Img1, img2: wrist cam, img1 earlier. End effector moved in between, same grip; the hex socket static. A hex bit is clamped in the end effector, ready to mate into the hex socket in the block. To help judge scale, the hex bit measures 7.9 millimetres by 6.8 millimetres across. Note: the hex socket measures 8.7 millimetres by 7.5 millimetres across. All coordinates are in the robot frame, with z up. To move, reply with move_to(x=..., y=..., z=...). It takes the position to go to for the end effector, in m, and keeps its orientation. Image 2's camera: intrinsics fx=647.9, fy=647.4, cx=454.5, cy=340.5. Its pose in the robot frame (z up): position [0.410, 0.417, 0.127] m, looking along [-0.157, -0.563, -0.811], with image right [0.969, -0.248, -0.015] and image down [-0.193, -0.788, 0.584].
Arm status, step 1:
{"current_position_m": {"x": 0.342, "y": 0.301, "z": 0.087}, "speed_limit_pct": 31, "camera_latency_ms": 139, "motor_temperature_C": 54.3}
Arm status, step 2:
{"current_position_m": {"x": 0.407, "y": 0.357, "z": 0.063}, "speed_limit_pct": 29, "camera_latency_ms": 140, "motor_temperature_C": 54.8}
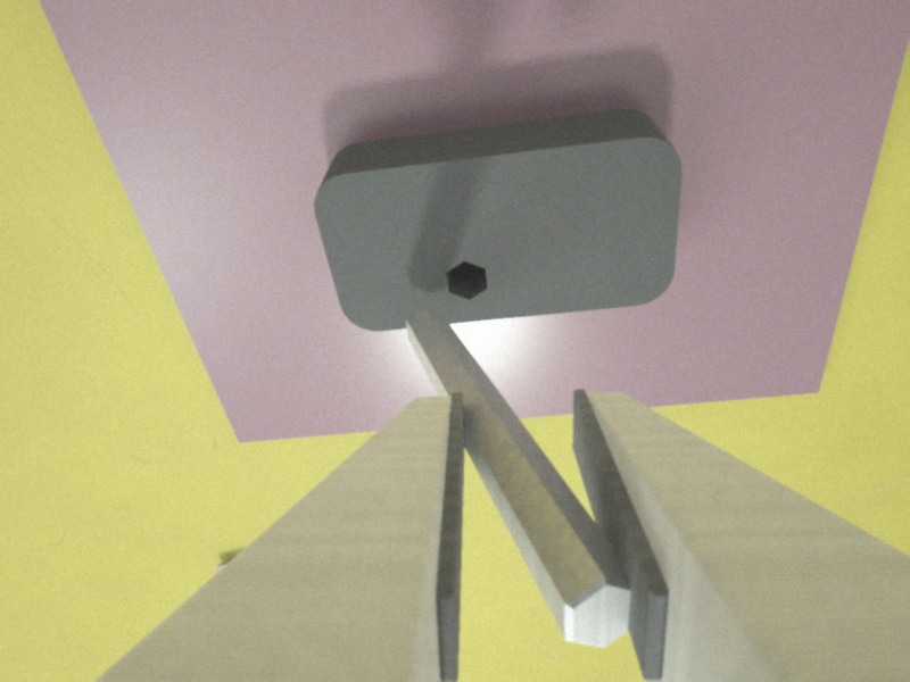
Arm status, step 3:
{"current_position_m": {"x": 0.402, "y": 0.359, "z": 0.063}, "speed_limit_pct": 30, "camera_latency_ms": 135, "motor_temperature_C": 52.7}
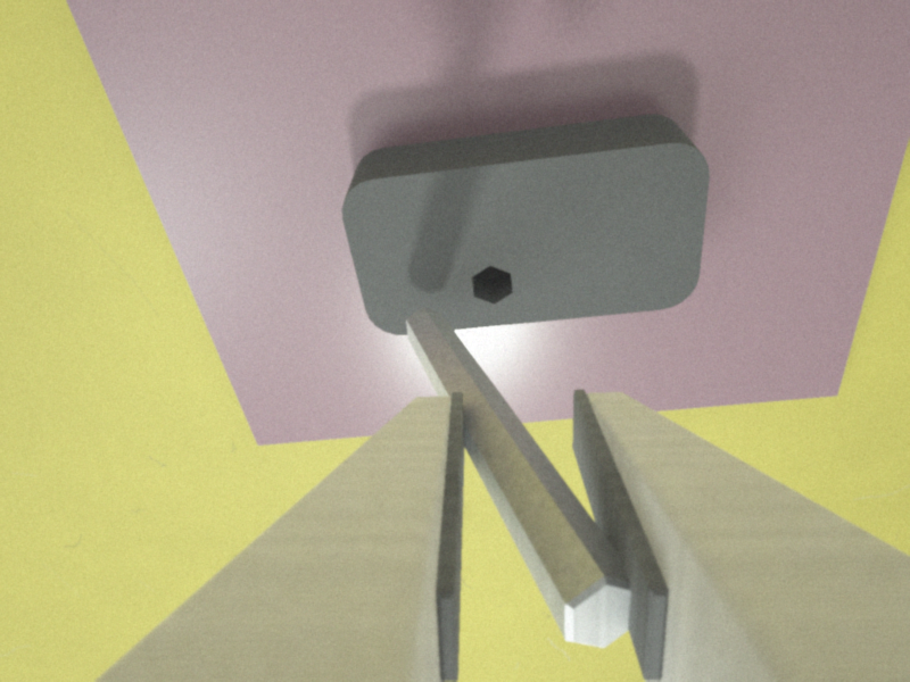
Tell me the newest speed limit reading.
30%
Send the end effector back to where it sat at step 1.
move_to(x=0.342, y=0.301, z=0.087)
